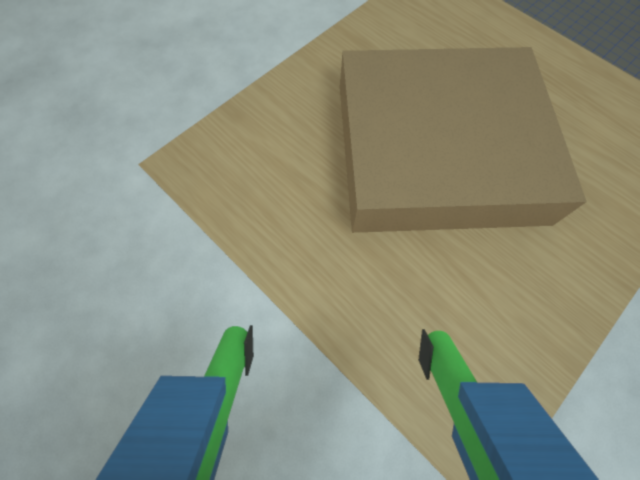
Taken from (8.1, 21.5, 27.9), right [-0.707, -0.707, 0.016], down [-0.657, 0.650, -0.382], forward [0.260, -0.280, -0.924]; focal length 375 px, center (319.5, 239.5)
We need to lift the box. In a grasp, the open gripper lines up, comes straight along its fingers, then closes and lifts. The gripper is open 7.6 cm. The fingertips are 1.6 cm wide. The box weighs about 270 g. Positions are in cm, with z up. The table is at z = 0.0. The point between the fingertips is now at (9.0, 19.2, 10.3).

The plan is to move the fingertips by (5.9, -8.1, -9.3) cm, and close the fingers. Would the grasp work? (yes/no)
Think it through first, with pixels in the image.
Open fingertips: (299, 227) and (395, 229)
Their height above the table: 1.0 cm
Way in: a finger hits the box at (398, 221).
Answer: no

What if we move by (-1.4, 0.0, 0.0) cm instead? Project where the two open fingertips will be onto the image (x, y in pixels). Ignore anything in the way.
(274, 363) and (444, 367)

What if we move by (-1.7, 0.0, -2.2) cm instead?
(282, 370) and (434, 374)

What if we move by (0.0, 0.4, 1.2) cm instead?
(242, 343) and (421, 347)

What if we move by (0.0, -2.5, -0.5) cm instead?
(294, 304) and (450, 307)

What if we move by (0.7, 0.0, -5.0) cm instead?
(258, 343) and (388, 346)

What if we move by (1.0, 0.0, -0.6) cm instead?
(241, 327) and (400, 330)

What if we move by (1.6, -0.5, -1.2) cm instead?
(242, 313) and (394, 317)
